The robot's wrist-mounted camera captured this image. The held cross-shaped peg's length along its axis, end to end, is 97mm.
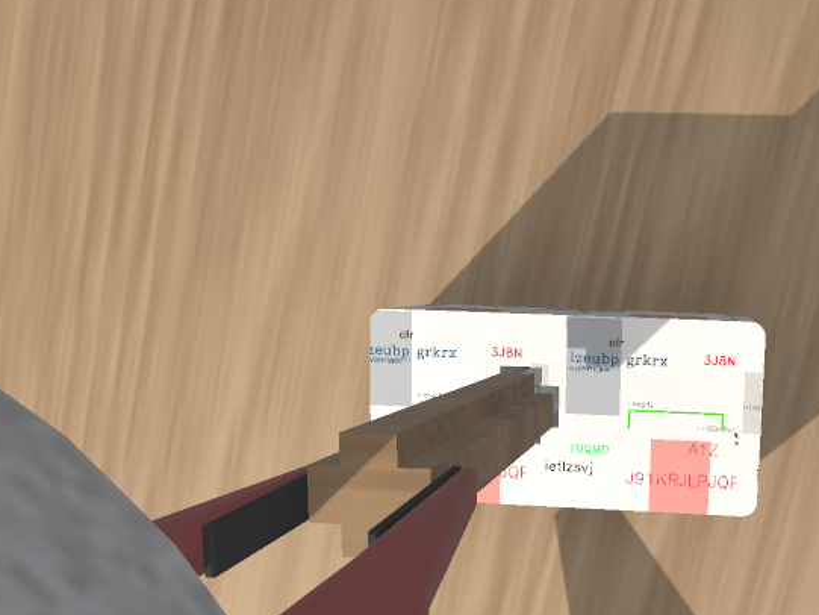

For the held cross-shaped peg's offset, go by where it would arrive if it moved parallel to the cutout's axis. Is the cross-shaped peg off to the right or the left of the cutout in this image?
The right
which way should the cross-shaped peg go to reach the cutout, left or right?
left
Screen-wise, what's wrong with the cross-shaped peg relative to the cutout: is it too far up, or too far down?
It's too far up on the screen.
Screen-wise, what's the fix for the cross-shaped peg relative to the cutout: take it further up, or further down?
Take it further down on the screen.
